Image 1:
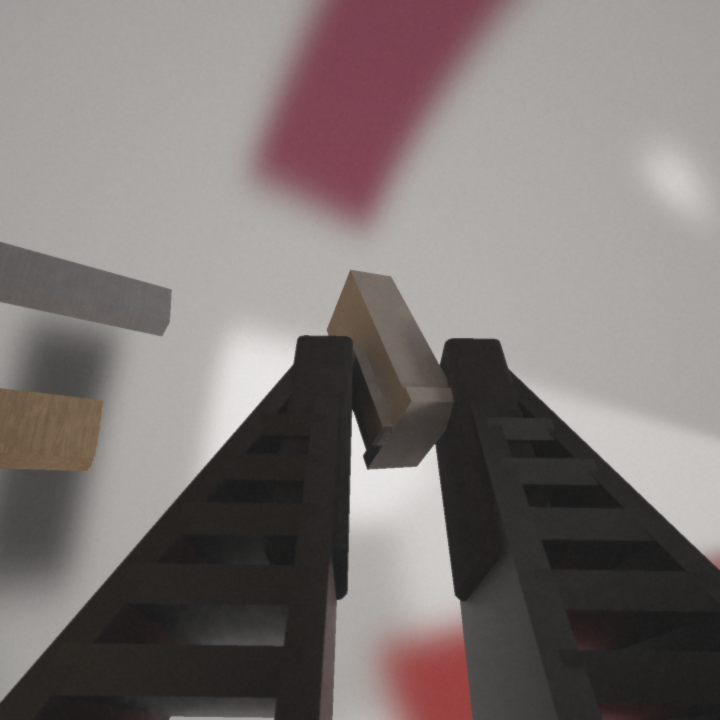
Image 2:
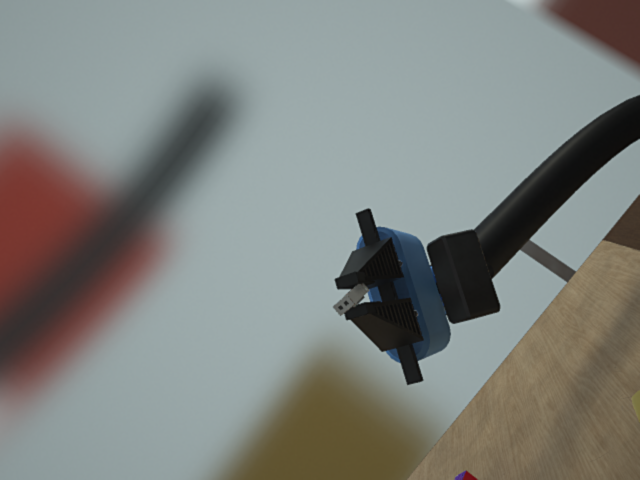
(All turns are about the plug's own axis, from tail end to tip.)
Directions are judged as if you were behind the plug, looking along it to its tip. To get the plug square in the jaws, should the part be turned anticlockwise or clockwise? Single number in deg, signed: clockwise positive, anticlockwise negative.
-19.9
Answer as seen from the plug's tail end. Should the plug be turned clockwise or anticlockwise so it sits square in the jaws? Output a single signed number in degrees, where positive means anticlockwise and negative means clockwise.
19.9
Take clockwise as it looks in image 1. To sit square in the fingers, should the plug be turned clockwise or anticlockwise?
anticlockwise
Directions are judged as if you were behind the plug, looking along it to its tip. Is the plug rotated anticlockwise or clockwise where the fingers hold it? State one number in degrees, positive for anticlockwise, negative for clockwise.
-19.9
